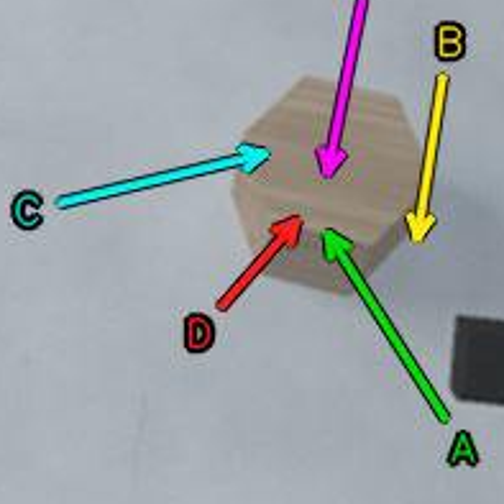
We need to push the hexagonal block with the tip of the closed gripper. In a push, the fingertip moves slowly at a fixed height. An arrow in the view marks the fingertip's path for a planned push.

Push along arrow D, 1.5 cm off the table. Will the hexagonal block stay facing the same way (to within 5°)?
Yes.
